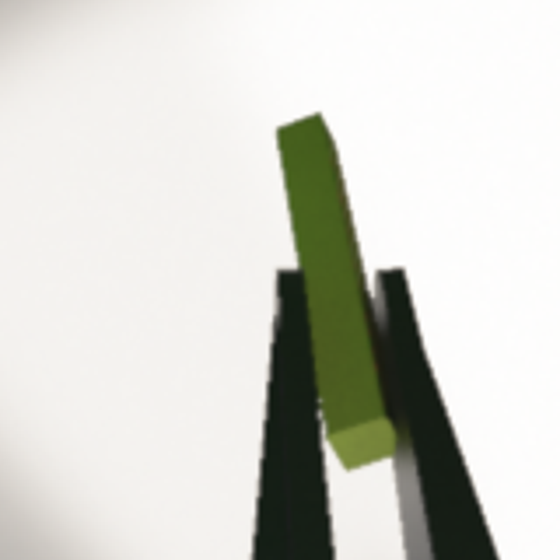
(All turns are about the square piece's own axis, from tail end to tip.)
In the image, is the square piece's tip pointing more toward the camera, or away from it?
Away
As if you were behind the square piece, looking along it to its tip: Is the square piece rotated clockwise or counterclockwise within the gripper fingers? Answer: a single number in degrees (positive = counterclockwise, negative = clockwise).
23
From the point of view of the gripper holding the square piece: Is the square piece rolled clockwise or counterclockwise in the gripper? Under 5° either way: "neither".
Counterclockwise
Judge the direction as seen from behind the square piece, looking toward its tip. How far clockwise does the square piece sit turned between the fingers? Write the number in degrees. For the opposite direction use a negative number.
-23
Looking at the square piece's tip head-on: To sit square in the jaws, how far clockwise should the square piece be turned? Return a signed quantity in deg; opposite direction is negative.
-23
